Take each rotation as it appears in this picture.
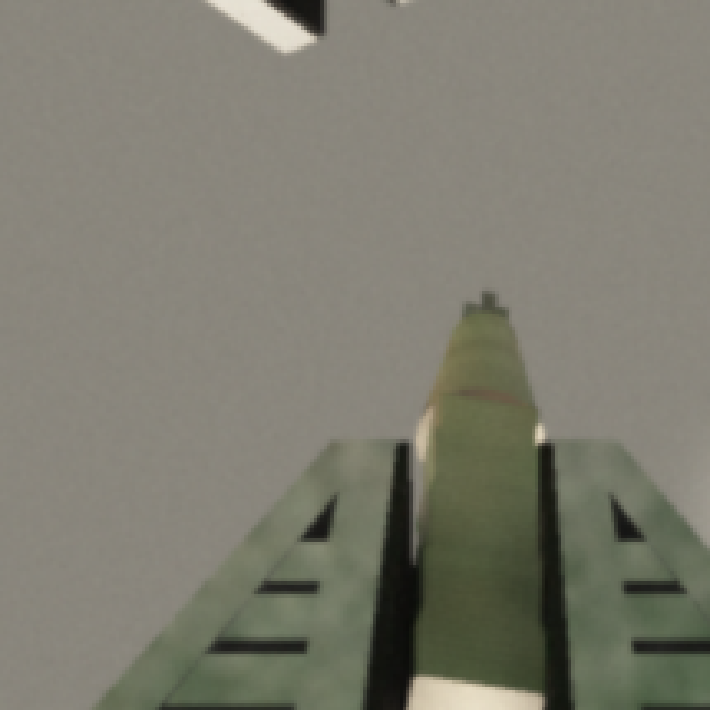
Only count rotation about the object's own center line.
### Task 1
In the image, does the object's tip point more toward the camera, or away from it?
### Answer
away
